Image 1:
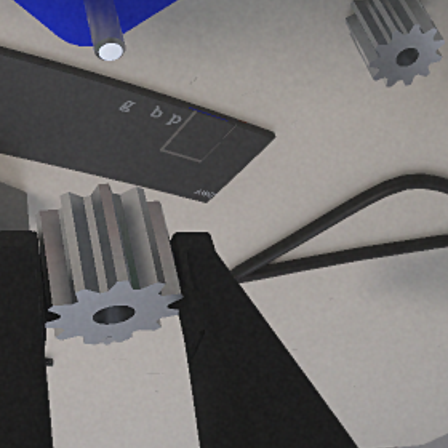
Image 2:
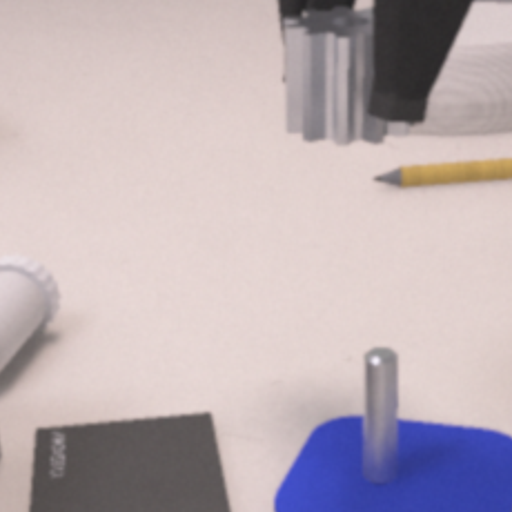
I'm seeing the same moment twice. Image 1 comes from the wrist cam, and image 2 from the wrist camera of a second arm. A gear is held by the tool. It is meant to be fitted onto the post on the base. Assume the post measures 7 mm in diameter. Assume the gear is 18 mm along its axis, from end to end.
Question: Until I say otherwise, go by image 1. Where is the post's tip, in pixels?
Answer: (110, 52)
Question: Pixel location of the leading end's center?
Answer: (97, 223)
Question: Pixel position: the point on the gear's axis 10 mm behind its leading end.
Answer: (106, 271)
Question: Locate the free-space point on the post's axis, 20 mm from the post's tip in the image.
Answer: (125, 120)
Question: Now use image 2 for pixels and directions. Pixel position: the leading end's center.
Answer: (349, 125)
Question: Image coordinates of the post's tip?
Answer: (381, 352)
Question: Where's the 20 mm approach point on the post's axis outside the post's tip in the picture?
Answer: (382, 255)
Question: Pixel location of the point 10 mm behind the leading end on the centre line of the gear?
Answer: (350, 69)
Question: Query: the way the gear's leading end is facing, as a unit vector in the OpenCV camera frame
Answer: [0.02, 0.83, 0.55]
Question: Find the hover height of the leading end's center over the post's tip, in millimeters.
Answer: 43.0
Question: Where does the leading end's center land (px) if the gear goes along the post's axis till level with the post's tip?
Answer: (350, 340)
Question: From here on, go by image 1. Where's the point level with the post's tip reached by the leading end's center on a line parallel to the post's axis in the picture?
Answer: (71, 58)
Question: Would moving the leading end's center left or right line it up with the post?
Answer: Right
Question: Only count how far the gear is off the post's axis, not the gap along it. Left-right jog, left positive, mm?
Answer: -8.6 mm
